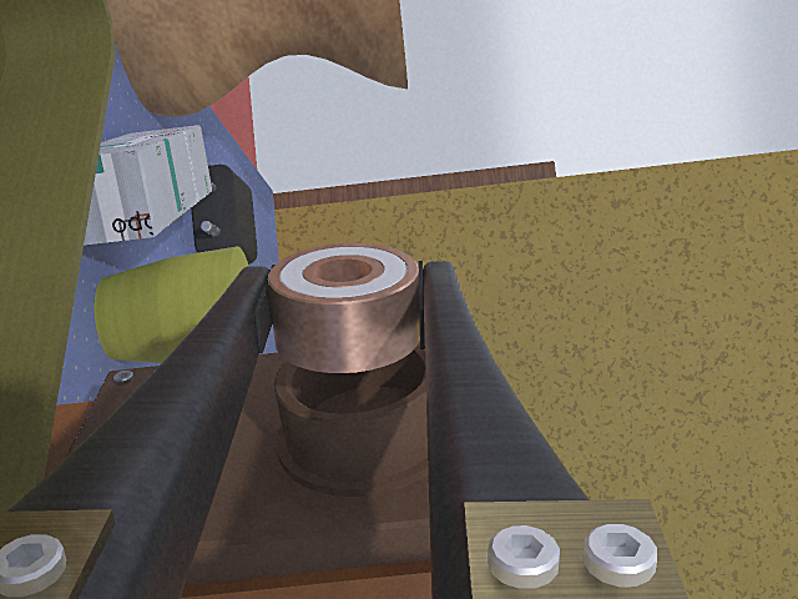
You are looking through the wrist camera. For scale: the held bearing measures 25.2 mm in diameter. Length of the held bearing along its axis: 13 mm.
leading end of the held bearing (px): (348, 336)
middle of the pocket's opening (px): (357, 370)
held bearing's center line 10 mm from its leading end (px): (344, 283)
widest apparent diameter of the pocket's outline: 135 px
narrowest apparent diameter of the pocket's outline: 73 px
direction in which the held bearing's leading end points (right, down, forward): [0.04, 0.90, 0.44]
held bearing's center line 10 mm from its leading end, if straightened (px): (339, 285)
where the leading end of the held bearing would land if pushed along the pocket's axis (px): (357, 394)
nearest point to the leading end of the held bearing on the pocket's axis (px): (348, 313)
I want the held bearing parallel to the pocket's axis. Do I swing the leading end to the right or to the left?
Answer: right
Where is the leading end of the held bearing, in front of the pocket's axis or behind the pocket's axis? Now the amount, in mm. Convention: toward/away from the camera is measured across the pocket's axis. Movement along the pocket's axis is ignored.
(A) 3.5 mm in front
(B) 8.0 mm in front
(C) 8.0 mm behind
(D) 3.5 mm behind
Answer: B
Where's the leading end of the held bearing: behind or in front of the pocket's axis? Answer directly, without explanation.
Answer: in front
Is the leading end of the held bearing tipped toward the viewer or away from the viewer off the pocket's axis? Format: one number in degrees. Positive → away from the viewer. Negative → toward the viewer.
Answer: -2.3
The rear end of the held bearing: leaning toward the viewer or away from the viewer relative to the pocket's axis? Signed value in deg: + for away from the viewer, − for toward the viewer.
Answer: 2.3
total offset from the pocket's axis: 8.1 mm
